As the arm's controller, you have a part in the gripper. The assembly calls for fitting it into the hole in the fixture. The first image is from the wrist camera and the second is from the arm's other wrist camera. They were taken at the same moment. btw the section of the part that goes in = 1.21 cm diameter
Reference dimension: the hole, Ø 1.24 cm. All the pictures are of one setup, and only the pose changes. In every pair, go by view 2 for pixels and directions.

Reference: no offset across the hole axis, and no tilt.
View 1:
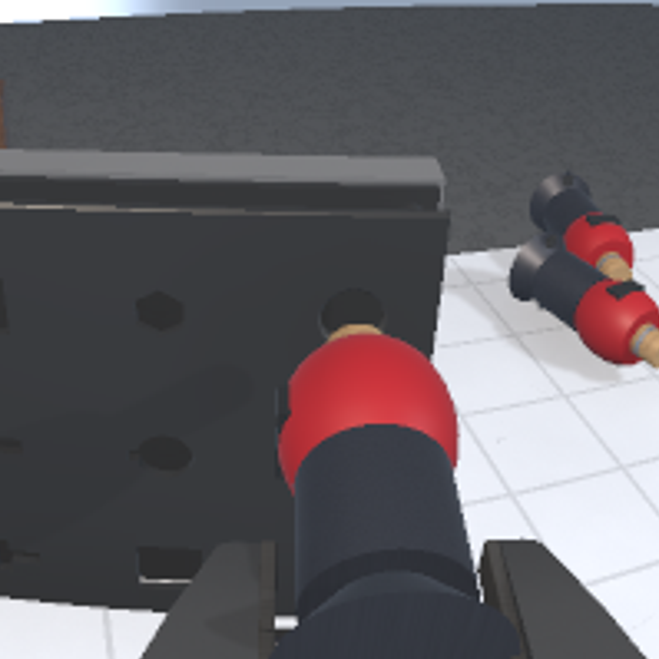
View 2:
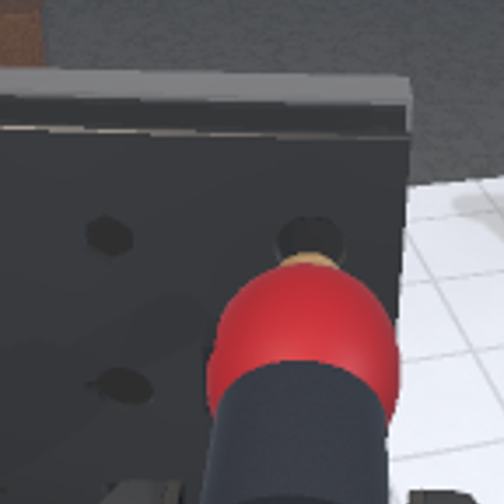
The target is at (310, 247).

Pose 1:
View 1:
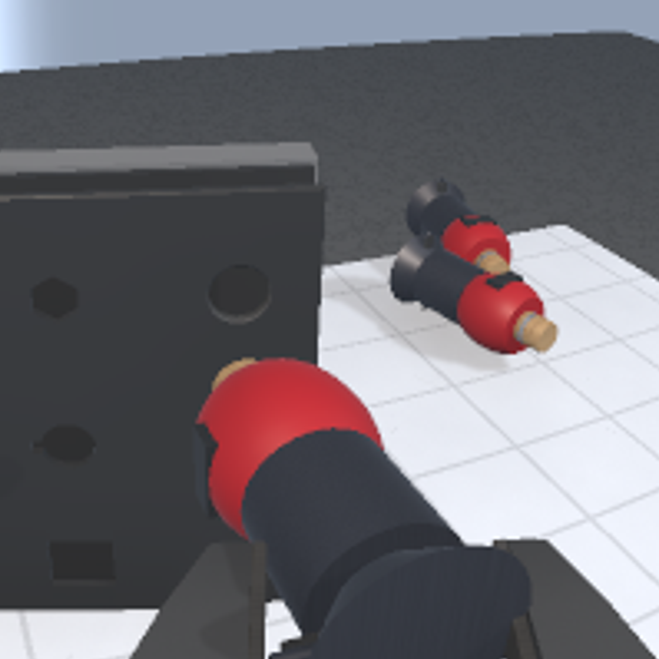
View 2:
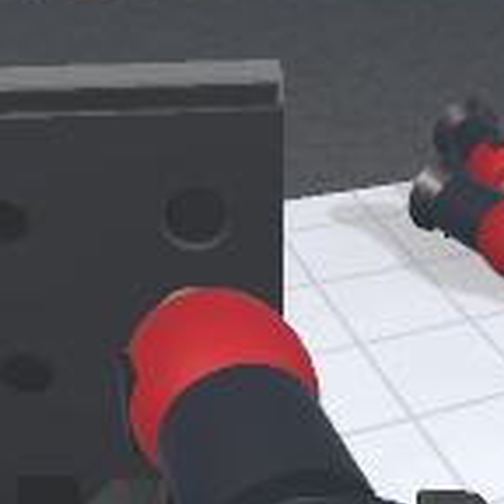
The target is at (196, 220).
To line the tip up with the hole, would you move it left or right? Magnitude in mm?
Right, 1.8 mm

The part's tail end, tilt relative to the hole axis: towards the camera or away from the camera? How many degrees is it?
Towards, 5 degrees

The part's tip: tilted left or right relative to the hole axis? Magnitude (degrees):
Left, 11 degrees
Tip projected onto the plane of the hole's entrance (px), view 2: (187, 254)
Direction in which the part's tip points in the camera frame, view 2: [-0.28, -0.22, 0.94]

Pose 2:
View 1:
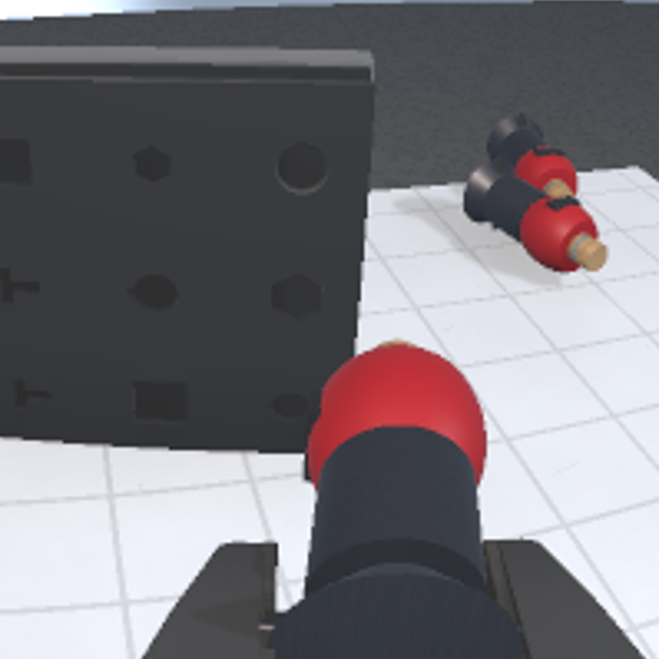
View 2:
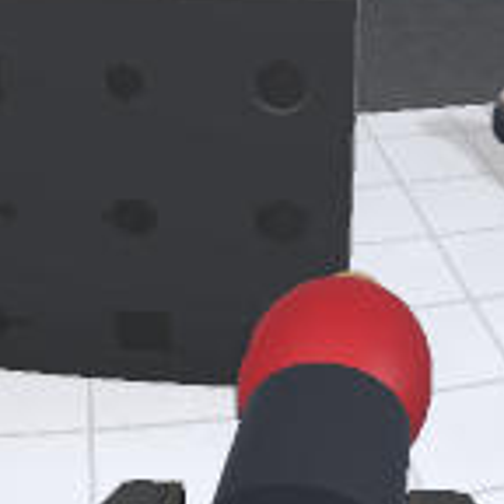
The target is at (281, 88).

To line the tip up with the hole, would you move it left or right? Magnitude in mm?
Left, 16.5 mm

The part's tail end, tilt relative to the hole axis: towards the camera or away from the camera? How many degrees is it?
Towards, 4 degrees

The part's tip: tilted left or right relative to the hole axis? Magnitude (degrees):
Right, 7 degrees
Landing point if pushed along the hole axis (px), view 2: (349, 131)
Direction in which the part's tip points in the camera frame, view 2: [0.18, -0.29, 0.94]
